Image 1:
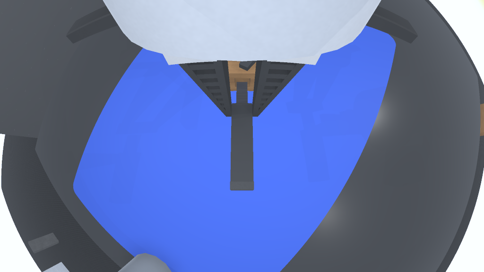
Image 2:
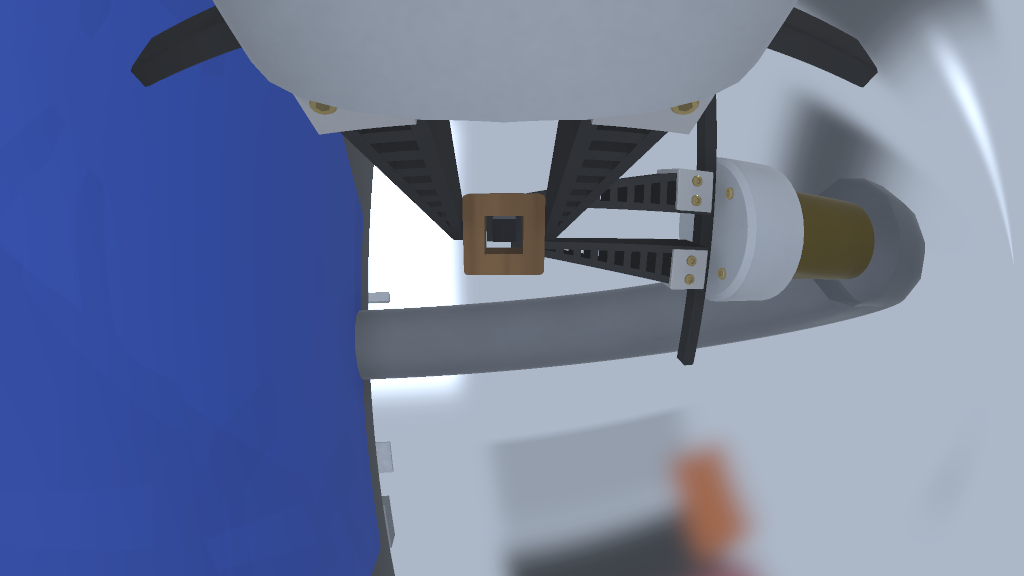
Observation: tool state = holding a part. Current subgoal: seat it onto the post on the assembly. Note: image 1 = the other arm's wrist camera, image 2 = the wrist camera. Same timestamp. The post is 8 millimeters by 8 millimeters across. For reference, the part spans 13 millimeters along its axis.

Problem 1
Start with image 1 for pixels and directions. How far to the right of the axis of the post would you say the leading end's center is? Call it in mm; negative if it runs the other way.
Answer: 0.4
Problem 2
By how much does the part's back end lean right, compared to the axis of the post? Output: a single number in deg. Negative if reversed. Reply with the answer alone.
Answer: 0
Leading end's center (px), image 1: (242, 82)
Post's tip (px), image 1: (242, 84)
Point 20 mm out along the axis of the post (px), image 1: (242, 64)
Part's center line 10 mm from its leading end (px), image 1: (242, 72)
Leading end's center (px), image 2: (503, 230)
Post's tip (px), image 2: (504, 230)
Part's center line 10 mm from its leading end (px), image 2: (503, 234)
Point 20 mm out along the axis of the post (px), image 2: (504, 239)
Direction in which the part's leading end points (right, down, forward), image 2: [-0.02, -0.27, 0.96]
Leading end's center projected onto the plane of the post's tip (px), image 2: (503, 229)
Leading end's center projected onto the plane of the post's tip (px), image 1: (242, 84)
